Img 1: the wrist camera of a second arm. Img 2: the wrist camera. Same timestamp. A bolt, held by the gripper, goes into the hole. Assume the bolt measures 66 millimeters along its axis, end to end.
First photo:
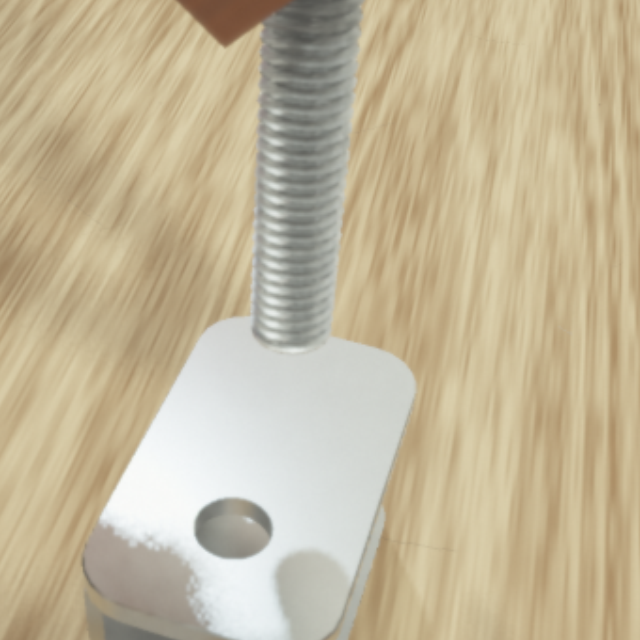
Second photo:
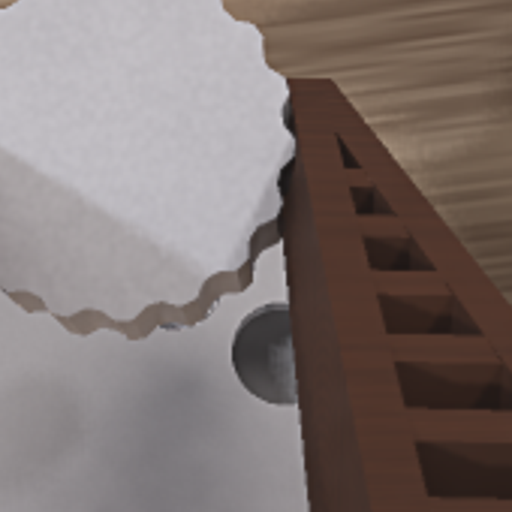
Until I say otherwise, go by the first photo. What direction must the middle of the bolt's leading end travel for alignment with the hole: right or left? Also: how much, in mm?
6 mm left
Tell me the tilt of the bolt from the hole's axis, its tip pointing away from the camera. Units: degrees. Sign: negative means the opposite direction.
-3.9
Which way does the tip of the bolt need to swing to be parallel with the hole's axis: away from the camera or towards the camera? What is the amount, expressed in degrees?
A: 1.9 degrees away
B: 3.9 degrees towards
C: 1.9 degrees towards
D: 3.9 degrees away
D
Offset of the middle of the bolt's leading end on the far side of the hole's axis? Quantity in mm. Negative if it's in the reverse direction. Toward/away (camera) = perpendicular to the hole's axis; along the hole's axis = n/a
+12
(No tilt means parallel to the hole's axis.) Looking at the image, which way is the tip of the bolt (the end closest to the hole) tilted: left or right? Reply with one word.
right
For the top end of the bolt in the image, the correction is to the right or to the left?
right
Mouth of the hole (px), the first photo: [233, 527]
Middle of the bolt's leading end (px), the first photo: [290, 331]
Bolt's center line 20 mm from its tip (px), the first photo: [298, 208]
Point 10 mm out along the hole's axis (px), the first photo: [235, 487]
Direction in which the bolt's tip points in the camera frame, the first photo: [-0.02, 0.69, 0.72]
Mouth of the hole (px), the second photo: [282, 353]
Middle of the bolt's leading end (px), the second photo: [174, 278]
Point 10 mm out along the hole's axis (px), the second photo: [285, 338]
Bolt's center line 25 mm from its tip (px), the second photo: [154, 236]
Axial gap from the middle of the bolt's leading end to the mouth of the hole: 32 mm
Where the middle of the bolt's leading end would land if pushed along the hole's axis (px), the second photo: [179, 334]
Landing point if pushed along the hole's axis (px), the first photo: [274, 476]
